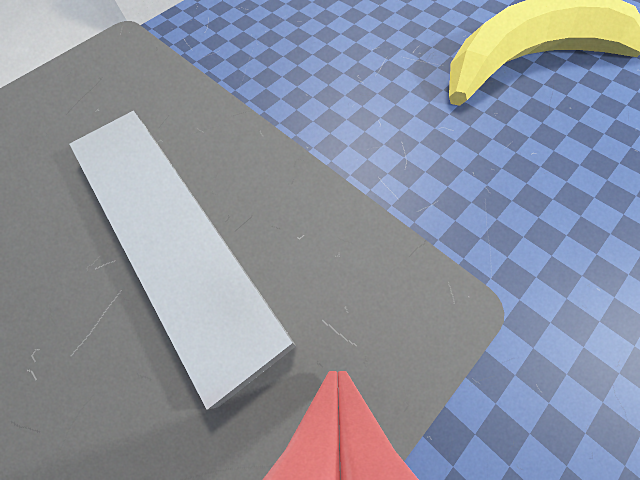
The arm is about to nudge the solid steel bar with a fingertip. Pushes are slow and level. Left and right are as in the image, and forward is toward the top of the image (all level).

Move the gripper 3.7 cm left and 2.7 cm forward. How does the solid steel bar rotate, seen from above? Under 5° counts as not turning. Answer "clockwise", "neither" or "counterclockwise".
neither
